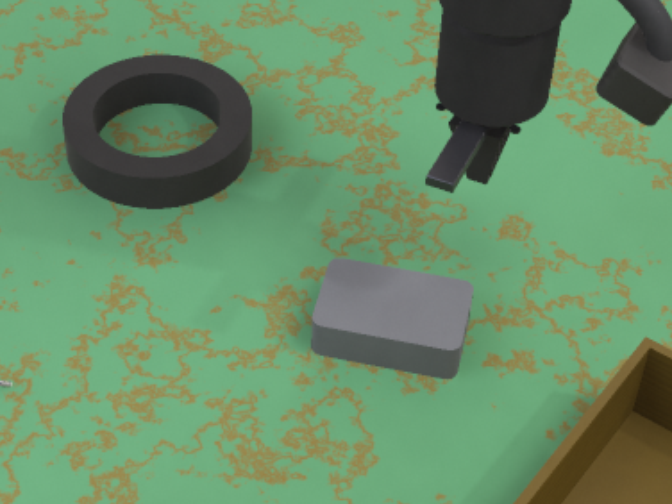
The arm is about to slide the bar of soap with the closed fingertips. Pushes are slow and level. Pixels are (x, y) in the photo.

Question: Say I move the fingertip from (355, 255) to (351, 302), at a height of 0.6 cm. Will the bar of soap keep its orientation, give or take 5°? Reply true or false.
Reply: false
